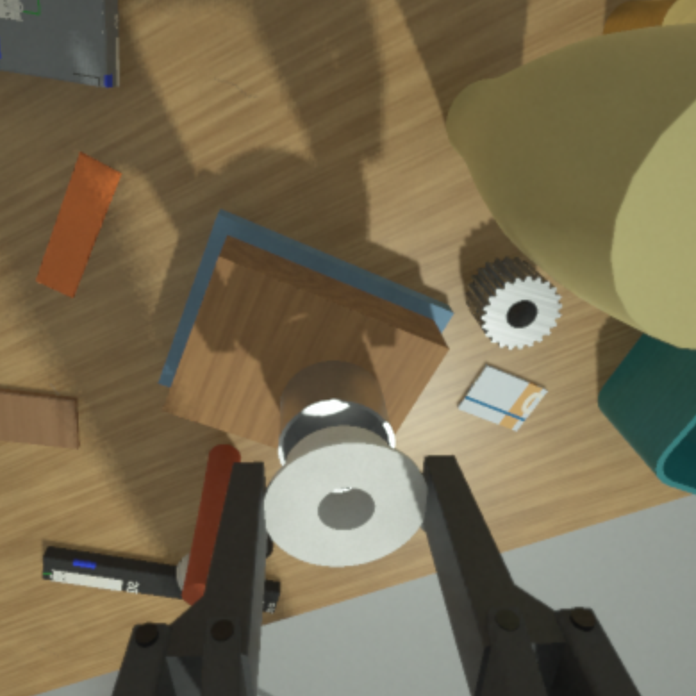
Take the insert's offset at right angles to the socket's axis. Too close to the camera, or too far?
Too close.

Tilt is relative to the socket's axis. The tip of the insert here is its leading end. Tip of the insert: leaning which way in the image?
Left
